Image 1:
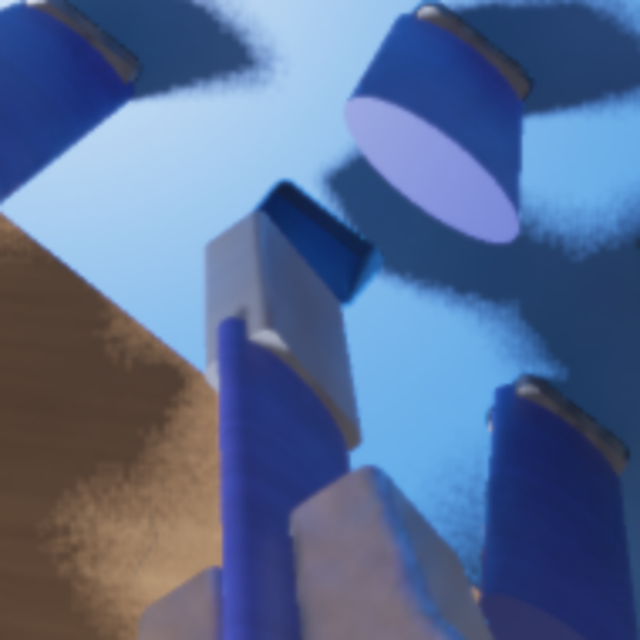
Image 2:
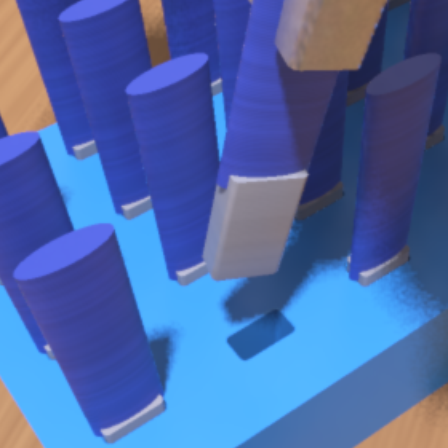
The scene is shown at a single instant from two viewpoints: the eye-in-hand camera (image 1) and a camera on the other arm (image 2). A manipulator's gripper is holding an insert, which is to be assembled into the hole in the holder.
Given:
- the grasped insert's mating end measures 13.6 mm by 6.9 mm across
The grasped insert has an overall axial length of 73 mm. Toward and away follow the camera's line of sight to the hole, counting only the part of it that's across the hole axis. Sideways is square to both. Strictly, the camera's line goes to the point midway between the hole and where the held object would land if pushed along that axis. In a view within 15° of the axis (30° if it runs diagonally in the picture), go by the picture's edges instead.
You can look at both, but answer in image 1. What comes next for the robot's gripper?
Tilt the insert's back end 13.8° left and 5.8° to the near side, pivoting on its tip. Roll it 15.5° counterclockwise, as seen from its back end. Shift the insert 0.0021 m right and 0.0021 m to the far side. Then push it straight in.
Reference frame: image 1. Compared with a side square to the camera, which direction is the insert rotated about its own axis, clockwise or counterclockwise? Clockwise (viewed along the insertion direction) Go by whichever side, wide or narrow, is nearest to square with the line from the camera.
counterclockwise
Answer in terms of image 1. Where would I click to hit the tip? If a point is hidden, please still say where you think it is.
(273, 276)
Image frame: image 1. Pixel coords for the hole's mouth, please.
(313, 243)
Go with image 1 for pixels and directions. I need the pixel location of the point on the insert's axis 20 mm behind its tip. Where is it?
(282, 382)
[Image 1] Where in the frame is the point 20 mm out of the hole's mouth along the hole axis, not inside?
(289, 293)
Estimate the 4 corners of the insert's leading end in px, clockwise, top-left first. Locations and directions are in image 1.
(202, 247), (259, 206), (342, 305), (286, 344)
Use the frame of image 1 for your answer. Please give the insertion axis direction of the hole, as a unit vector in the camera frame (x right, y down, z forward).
[0.18, -0.19, 0.97]
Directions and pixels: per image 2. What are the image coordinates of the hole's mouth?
(260, 333)
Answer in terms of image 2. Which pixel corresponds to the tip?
(240, 264)
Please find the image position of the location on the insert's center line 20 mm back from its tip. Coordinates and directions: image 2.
(260, 184)
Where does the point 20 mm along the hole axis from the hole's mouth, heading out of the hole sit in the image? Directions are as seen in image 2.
(256, 277)
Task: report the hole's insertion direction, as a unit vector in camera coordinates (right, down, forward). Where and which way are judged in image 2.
[0.01, 0.52, 0.85]
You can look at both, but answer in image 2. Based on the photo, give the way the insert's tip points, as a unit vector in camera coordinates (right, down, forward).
[-0.23, 0.60, 0.77]
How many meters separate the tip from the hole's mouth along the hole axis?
0.0244 m
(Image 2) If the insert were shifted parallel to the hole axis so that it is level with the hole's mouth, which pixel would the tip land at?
(247, 334)
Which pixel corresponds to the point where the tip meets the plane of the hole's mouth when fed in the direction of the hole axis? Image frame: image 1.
(304, 217)
